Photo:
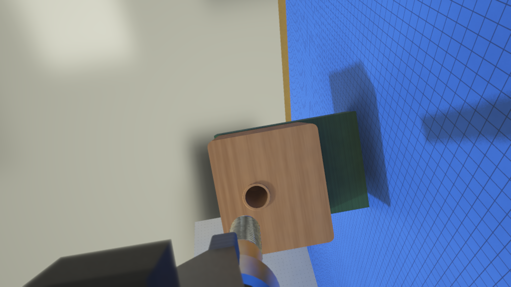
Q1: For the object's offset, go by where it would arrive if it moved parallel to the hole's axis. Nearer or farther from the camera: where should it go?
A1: farther

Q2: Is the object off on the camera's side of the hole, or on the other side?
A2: the camera's side

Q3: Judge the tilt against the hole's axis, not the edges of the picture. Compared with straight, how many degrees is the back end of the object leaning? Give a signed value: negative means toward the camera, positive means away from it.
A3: -7°

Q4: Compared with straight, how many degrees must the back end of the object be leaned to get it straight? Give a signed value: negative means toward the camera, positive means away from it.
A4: +7°

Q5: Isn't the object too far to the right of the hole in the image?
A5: No
